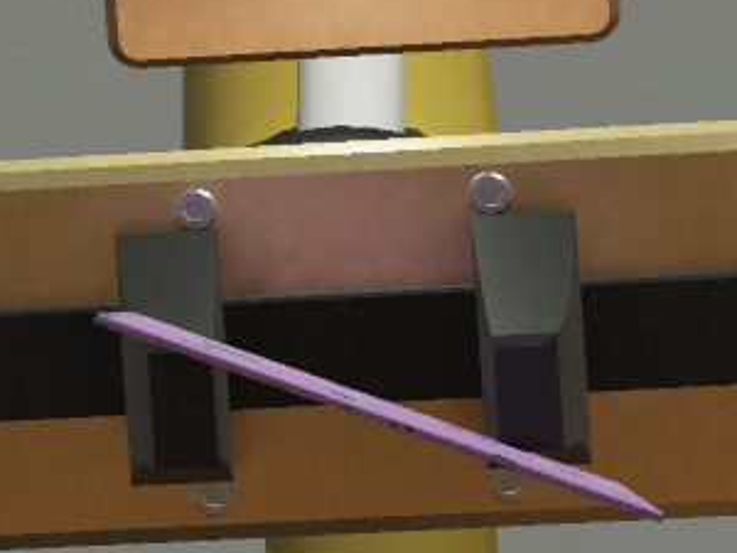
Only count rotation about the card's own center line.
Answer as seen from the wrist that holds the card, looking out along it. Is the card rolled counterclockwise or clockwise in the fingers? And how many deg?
Counterclockwise, 22.5°
